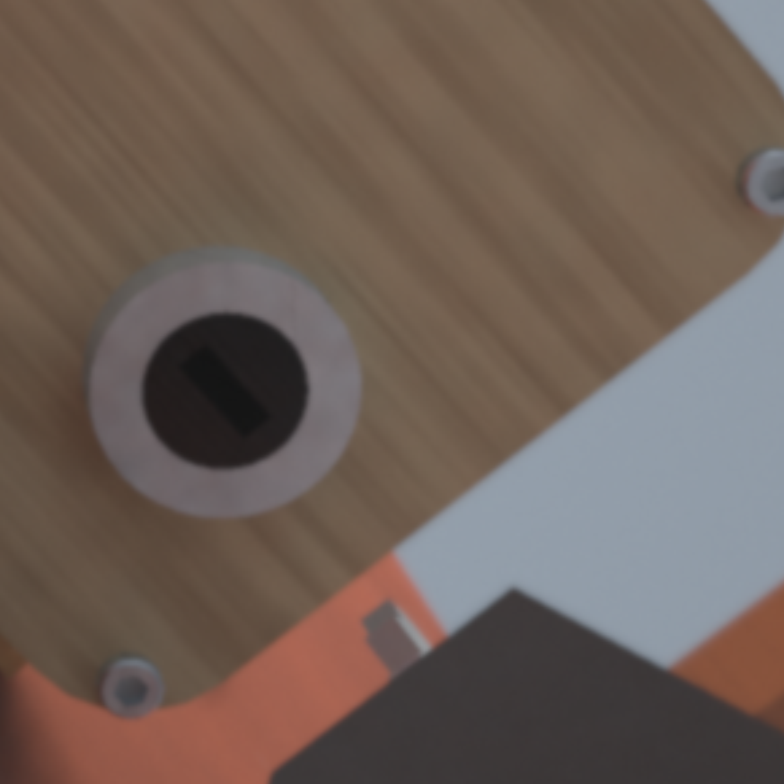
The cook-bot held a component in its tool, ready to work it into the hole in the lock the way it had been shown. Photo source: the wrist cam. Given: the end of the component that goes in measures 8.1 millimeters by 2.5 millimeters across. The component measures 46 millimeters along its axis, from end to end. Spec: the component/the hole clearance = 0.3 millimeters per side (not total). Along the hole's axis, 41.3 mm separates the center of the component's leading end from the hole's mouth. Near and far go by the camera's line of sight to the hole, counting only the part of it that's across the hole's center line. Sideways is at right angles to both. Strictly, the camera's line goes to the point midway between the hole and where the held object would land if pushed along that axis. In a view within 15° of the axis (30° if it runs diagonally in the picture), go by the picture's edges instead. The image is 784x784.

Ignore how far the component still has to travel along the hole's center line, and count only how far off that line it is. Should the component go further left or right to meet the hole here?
left

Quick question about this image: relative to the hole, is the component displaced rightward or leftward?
It's displaced rightward.

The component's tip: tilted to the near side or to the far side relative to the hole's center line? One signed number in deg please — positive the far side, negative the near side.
-5

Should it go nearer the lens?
Yes

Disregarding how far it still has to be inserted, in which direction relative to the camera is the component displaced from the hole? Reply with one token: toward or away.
away

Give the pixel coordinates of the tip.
(385, 621)

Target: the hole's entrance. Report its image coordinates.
(224, 391)

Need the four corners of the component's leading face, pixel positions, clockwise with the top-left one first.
(359, 620), (388, 597), (411, 621), (382, 644)

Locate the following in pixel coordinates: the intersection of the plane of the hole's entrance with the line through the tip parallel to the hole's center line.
(257, 399)

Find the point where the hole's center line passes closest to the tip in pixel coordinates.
(344, 611)

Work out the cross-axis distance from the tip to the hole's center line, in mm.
2.8
